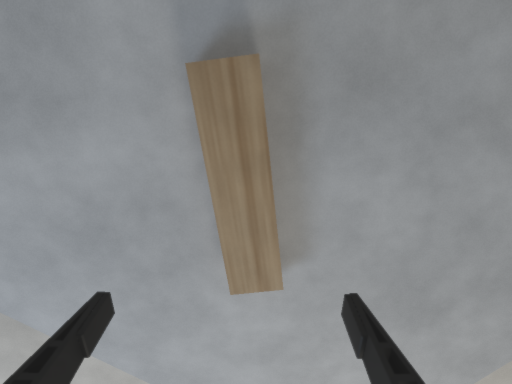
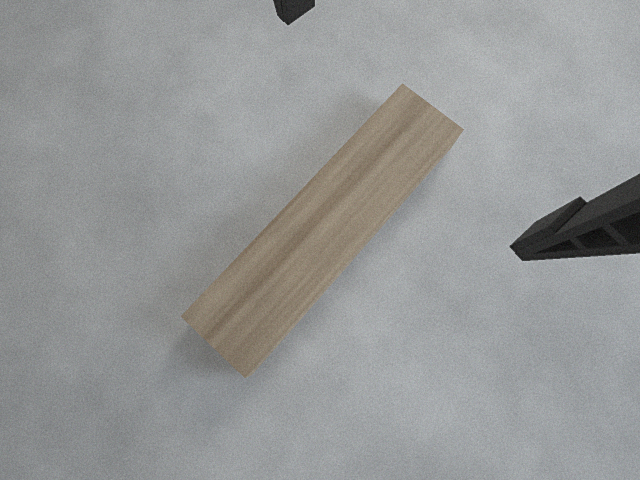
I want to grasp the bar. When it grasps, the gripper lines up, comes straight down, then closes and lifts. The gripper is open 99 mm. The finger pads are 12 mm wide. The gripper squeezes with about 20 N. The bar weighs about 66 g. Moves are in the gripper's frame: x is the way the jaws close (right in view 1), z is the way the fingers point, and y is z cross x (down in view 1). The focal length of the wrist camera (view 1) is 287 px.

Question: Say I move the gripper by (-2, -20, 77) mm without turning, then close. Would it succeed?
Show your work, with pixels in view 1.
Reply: Open fingertips: (158, 191) and (310, 193)
Their height above the table: 5 mm
Way in: clear.
The fingers overlap it by 15 mm from their tips.
Width at the pads: 38 mm
Once gripped, the pads press on it about 5° from head-on.
Weight: about 66 g
Center of mass: (242, 188), 5 mm horizontally from the middle of where it's gripped
The pads can hold that.
Answer: Yes.

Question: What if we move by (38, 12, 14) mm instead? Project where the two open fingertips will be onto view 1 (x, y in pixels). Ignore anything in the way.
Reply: (208, 301) and (407, 302)

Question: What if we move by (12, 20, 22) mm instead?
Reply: (162, 301) and (348, 302)

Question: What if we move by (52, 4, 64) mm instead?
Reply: (240, 234) and (392, 235)
